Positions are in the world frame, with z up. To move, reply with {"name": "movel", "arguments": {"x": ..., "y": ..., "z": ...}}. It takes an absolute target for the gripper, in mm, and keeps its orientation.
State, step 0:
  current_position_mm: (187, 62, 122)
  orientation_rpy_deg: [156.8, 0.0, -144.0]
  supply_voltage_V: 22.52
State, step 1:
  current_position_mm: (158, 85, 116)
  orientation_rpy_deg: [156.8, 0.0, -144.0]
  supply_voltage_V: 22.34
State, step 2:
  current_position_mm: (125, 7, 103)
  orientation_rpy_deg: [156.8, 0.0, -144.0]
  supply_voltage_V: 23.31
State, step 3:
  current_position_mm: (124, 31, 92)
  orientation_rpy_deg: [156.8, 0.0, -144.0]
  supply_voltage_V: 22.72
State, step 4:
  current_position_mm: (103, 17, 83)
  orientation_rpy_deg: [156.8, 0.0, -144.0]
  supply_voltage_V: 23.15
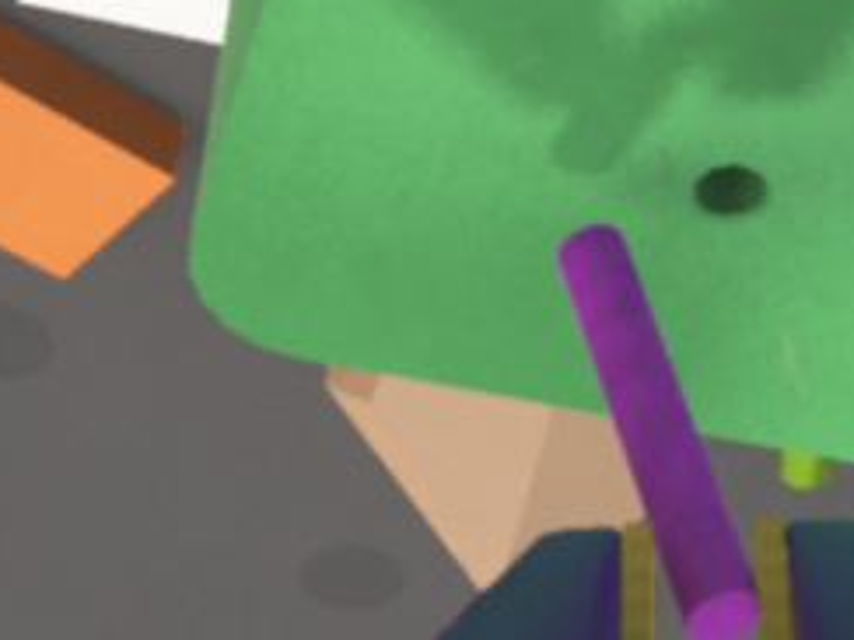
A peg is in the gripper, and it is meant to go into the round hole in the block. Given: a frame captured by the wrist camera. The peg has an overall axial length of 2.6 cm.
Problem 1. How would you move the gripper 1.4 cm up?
{"name": "movel", "arguments": {"x": 103, "y": 17, "z": 97}}

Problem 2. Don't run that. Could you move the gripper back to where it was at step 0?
{"name": "movel", "arguments": {"x": 187, "y": 62, "z": 122}}

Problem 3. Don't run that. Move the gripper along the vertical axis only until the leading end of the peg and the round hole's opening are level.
{"name": "movel", "arguments": {"x": 103, "y": 17, "z": 77}}
